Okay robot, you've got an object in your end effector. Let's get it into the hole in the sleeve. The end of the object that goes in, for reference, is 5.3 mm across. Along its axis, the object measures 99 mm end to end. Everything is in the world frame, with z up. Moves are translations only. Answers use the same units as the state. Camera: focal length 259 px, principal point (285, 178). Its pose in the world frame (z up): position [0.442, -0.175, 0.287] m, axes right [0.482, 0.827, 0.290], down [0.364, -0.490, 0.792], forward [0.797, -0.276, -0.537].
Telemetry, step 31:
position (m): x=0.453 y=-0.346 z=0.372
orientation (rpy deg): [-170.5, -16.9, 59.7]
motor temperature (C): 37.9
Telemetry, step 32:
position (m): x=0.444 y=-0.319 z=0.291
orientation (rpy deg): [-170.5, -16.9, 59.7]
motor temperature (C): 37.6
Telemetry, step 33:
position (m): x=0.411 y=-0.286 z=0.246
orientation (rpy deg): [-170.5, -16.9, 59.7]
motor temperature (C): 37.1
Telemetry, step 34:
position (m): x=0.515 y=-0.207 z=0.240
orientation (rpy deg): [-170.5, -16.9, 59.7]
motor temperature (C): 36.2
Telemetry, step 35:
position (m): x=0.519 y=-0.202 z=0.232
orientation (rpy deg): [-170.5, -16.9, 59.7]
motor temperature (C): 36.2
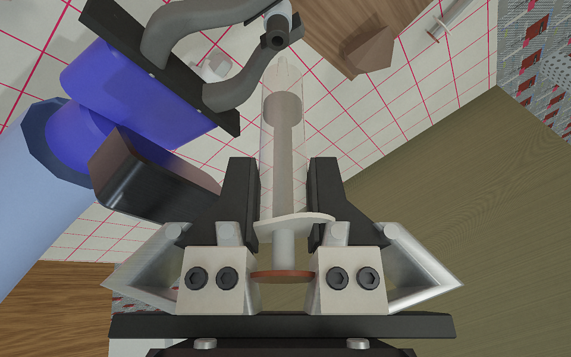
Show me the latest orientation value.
[-170.5, -16.9, 59.7]
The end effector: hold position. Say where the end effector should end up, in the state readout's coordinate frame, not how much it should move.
x=0.519 y=-0.202 z=0.232
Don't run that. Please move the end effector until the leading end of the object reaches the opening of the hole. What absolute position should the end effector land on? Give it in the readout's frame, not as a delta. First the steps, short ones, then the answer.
Now at x=0.519 y=-0.202 z=0.232
Move by x=-0.005 y=0.002 z=-0.007
x: 0.519 - 0.005 = 0.514
y: -0.202 + 0.002 = -0.200
z: 0.232 - 0.007 = 0.225
=> x=0.514 y=-0.200 z=0.225
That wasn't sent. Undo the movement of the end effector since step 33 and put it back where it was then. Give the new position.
x=0.411 y=-0.286 z=0.246
